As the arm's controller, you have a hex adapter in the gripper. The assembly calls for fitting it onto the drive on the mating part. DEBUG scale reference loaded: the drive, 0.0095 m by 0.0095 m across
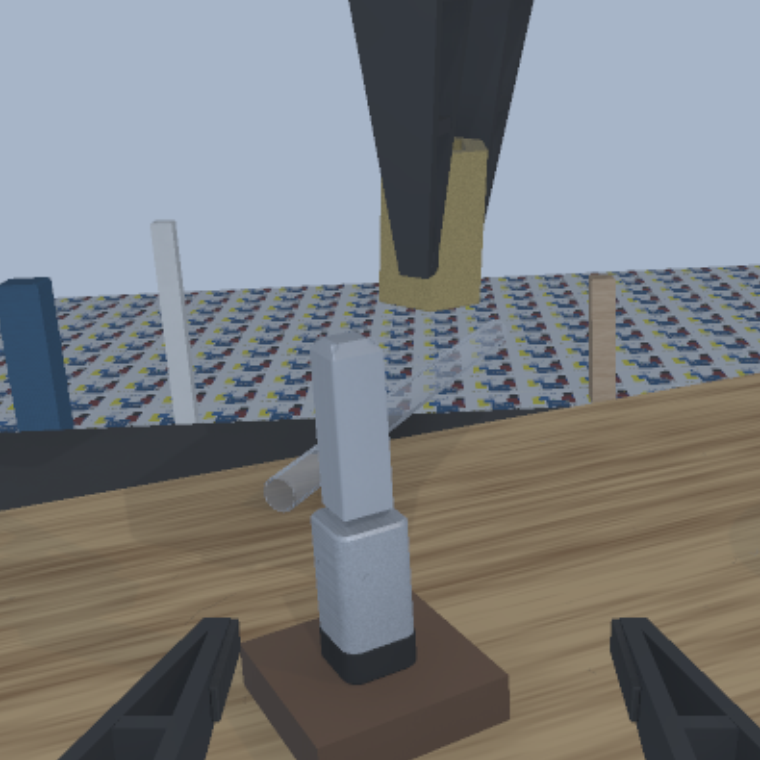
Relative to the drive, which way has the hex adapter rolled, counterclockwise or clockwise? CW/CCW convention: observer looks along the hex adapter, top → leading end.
Clockwise
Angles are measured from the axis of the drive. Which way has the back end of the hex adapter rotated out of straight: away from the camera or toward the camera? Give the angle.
Toward the camera, 4°
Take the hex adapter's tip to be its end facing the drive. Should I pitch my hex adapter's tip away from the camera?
No.
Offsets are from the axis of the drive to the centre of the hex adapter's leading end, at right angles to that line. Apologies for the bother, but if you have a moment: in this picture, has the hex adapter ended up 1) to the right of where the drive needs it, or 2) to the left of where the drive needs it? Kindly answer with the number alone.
1
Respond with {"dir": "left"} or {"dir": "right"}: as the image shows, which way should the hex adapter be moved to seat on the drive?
{"dir": "left"}
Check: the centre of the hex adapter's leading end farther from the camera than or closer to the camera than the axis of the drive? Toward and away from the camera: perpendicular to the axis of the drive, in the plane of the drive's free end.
Farther
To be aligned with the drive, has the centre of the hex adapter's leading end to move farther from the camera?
No
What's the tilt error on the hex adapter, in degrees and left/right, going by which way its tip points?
4° left
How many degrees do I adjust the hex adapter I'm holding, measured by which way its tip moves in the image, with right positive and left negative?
4°
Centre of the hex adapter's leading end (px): (428, 294)
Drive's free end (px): (345, 337)
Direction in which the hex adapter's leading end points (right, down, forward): [-0.03, 0.93, 0.36]
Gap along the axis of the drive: 0.0044 m
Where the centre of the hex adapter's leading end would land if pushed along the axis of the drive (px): (429, 319)
